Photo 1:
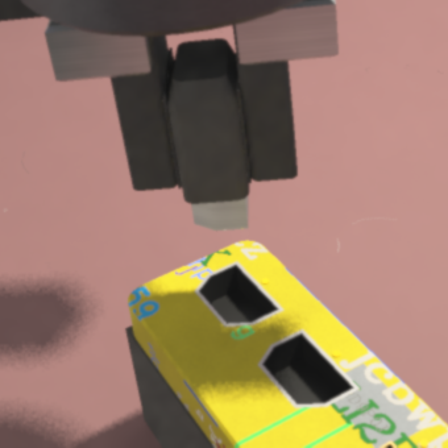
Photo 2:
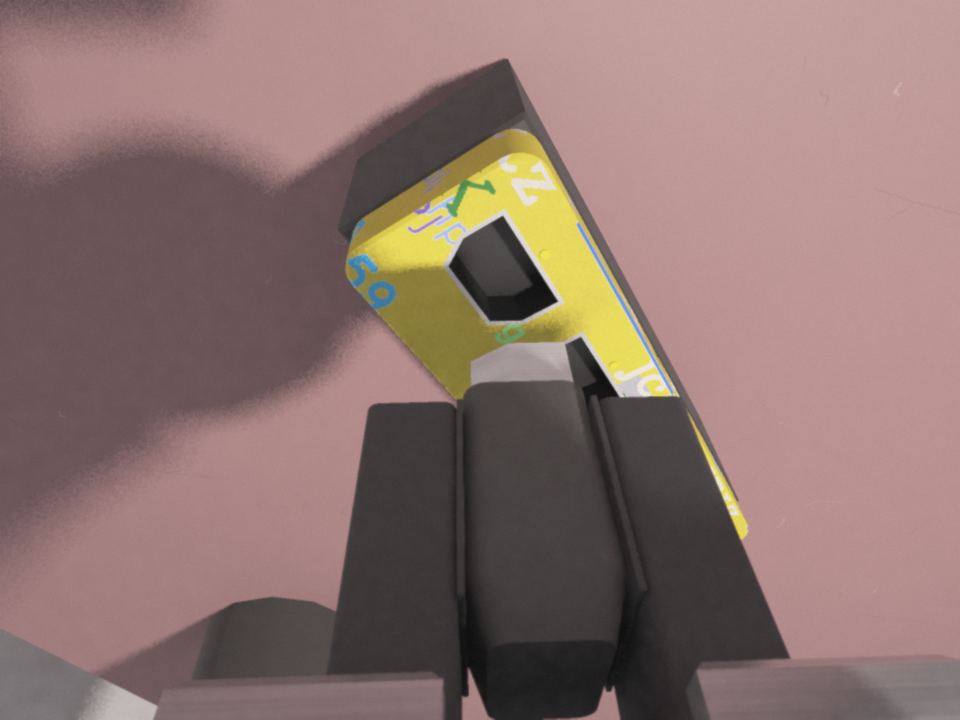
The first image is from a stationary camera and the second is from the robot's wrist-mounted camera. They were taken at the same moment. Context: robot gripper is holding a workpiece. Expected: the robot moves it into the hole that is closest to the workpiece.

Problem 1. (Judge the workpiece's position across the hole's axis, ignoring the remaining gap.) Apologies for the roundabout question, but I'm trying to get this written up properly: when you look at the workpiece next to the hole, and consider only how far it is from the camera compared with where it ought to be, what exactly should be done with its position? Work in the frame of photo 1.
Move it farther from the camera
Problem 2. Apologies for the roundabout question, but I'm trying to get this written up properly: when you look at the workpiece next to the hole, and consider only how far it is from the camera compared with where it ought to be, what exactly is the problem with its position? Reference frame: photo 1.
It's too close to the camera
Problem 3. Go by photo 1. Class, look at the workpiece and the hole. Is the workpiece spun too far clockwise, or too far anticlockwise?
clockwise
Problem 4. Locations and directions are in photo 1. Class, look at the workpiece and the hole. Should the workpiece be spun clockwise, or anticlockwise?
anticlockwise
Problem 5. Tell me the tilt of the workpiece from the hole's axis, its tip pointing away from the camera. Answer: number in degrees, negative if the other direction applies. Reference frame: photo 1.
0.4
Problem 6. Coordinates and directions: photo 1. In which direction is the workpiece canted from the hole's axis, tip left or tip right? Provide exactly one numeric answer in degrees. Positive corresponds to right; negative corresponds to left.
1.0
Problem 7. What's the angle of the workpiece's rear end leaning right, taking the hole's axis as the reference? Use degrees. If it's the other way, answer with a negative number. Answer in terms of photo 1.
-1.0
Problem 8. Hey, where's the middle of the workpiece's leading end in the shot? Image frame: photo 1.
[222, 203]
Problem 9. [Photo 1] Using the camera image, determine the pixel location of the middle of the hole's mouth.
[234, 296]
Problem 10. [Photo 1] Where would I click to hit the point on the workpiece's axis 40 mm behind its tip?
[202, 69]
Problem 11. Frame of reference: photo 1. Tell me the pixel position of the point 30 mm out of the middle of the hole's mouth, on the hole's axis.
[224, 210]
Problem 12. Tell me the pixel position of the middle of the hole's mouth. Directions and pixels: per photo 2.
[500, 278]
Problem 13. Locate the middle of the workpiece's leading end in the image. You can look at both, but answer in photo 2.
[514, 397]
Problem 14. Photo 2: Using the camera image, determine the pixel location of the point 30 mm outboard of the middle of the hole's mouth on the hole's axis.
[514, 377]
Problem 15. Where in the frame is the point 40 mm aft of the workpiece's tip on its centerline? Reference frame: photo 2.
[543, 657]
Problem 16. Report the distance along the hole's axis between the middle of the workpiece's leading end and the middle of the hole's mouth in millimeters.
33 mm
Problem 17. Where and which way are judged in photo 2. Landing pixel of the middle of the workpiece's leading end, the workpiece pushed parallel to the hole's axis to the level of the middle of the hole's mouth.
[499, 283]
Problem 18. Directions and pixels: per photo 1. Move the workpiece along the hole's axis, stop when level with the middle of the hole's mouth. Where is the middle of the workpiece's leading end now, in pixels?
[233, 299]
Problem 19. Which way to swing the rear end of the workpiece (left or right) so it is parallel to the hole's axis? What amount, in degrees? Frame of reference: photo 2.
right, 1.0 degrees
